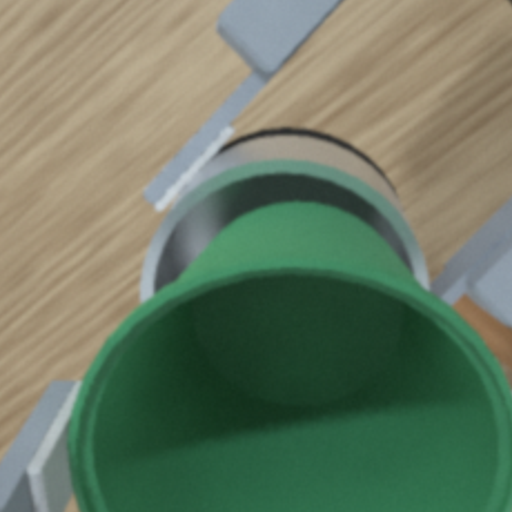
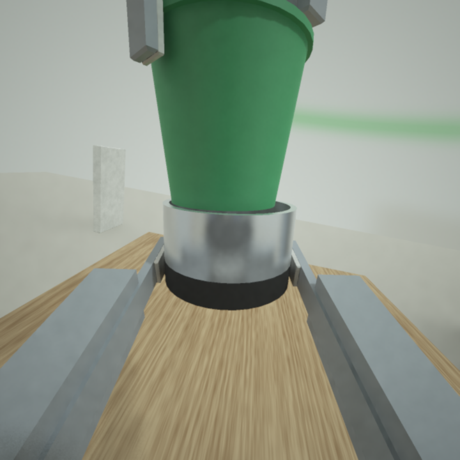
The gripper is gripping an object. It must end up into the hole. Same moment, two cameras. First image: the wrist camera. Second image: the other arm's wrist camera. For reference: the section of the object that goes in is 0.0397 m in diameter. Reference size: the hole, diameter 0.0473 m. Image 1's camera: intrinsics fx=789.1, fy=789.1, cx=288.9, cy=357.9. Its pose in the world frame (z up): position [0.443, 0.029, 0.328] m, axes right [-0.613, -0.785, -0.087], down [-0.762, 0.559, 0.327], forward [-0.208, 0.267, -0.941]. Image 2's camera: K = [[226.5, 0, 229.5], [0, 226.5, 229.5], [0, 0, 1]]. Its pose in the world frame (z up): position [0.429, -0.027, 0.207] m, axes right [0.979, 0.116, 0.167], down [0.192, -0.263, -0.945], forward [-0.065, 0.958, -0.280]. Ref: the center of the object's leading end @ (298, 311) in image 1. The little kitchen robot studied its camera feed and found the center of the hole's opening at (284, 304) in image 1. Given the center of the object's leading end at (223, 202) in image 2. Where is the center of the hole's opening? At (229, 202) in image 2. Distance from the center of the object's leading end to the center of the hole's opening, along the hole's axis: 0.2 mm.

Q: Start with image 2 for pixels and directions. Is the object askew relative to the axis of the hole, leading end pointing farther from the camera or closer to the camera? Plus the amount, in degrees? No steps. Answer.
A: 0°
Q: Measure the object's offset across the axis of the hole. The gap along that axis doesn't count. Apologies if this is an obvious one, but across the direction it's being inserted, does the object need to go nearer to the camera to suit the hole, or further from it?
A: further
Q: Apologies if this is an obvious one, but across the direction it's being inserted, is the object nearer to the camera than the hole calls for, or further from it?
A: nearer
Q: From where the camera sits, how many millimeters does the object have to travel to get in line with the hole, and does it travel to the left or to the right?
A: 2.5 mm, to the right
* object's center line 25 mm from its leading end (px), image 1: (296, 374)
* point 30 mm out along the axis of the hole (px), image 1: (279, 381)
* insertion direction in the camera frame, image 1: [0.02, -0.43, 0.90]
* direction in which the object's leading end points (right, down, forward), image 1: [0.02, -0.43, 0.90]
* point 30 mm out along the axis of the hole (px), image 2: (233, 121)
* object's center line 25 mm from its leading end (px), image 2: (225, 134)
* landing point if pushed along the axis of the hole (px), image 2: (223, 202)
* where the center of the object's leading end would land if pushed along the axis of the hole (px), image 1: (298, 310)
